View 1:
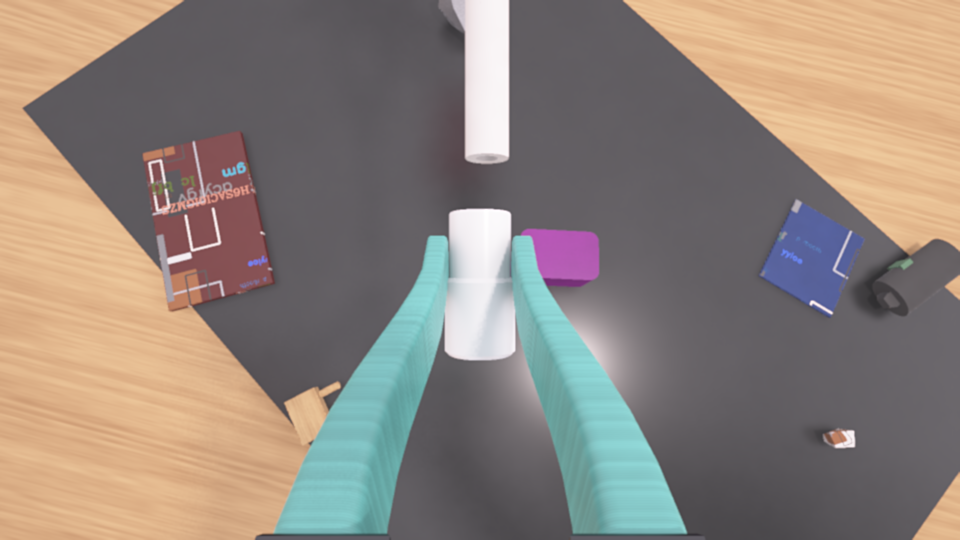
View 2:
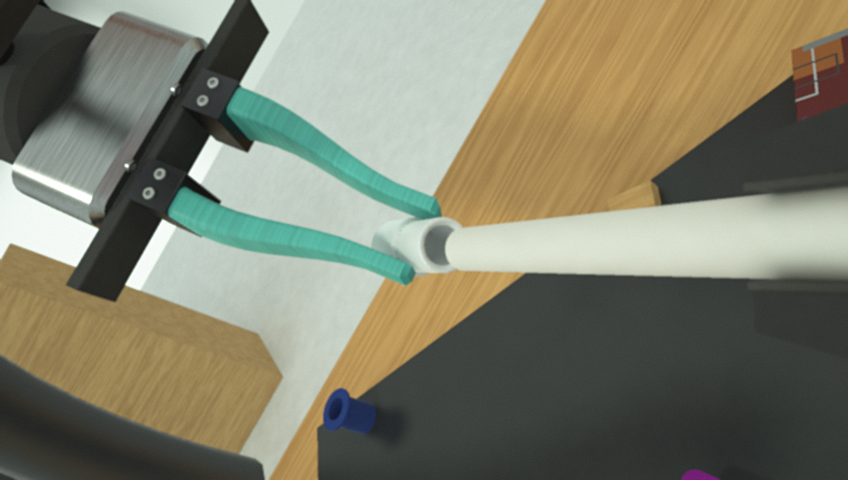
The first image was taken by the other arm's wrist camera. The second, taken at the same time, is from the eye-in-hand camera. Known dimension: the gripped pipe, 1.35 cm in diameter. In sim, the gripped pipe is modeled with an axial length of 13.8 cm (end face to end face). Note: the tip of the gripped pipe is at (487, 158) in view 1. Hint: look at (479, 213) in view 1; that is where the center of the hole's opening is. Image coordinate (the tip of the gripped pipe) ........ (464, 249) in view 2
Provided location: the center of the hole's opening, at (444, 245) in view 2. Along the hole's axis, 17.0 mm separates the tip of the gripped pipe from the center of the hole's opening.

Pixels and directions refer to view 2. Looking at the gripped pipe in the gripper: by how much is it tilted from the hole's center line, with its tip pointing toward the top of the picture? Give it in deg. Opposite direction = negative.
0
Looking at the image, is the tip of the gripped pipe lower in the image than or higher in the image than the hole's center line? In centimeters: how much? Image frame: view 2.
Lower, 0.17 cm
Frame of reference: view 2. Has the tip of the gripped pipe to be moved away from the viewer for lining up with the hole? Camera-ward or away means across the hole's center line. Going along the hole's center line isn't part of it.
Yes
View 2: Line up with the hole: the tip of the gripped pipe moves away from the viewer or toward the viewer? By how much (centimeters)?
Away, 0.16 cm
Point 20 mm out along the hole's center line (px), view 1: (479, 149)
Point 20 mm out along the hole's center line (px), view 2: (473, 243)
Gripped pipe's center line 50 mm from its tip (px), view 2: (565, 245)
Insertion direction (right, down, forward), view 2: [-0.42, 0.03, 0.91]
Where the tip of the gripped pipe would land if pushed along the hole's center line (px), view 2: (440, 250)
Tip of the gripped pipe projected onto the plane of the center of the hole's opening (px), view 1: (487, 212)
